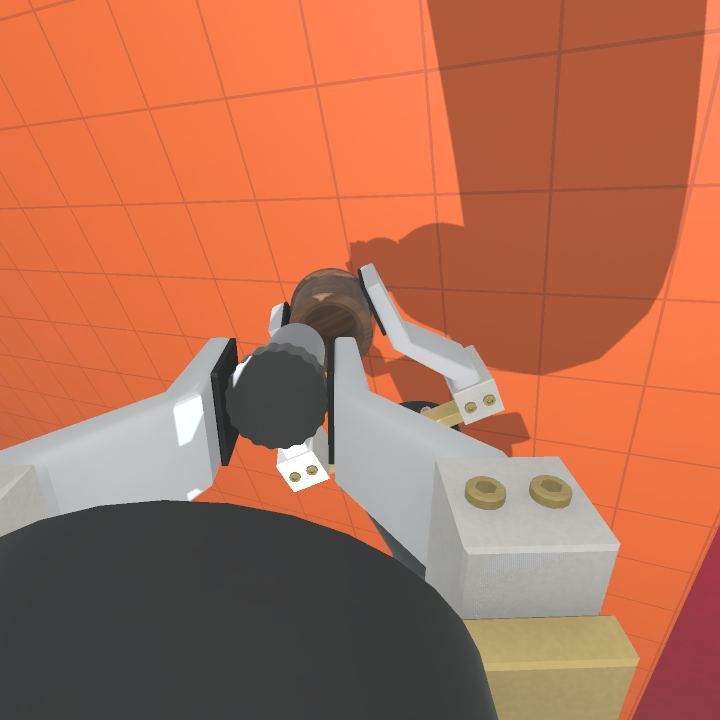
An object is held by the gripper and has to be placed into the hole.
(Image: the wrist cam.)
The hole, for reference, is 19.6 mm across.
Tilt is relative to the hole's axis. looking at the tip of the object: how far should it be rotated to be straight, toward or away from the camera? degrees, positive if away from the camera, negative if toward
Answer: -11°
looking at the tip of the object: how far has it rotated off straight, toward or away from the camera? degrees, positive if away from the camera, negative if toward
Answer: +11°
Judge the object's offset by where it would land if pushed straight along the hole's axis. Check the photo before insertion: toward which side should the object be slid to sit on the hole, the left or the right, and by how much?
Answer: The right, 10.3 mm
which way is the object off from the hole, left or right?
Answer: left
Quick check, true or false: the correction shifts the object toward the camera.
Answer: True
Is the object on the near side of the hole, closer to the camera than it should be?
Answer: No
